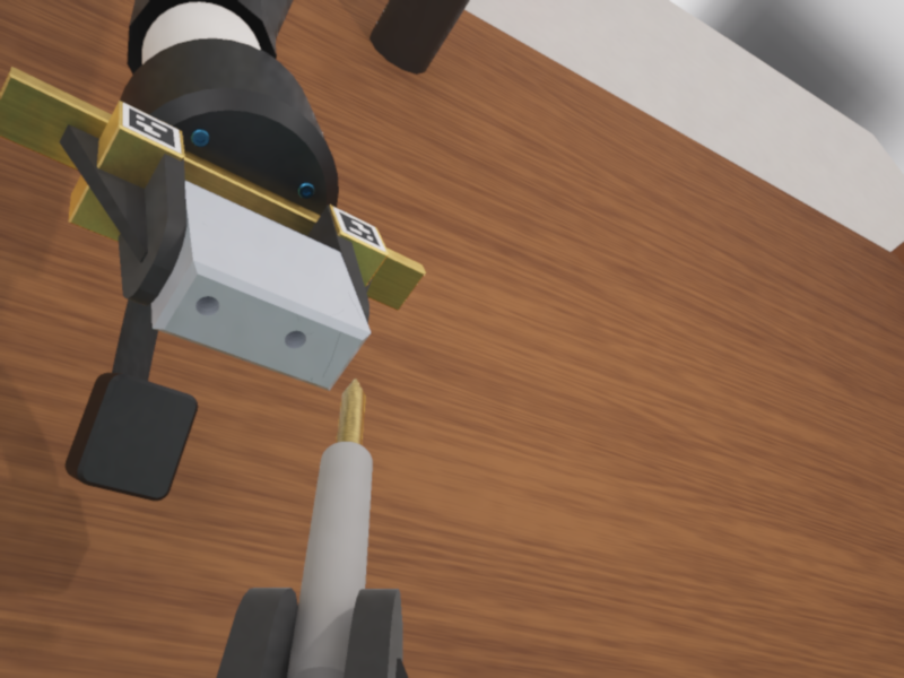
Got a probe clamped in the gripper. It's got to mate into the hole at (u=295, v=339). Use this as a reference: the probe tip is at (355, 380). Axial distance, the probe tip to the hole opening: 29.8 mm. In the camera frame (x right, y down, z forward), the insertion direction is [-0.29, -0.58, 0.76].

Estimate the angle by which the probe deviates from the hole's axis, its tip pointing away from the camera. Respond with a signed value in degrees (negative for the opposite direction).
13

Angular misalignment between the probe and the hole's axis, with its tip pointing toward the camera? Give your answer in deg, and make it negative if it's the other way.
-13

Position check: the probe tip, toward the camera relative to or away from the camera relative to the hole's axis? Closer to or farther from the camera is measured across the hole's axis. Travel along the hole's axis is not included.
toward

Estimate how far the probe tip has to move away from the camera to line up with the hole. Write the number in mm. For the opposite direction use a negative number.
8.2

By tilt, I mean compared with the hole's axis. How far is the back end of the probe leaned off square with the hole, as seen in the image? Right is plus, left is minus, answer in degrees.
-12°

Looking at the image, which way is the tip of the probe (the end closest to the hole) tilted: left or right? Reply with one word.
right

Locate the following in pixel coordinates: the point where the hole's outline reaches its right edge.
(306, 336)

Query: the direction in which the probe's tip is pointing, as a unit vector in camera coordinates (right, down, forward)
[-0.05, -0.44, 0.89]

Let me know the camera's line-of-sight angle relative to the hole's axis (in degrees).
37°

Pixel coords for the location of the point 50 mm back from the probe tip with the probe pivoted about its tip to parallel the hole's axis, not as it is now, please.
(421, 576)

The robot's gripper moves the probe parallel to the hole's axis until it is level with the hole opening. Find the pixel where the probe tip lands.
(328, 299)

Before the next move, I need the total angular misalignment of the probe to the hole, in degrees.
18°
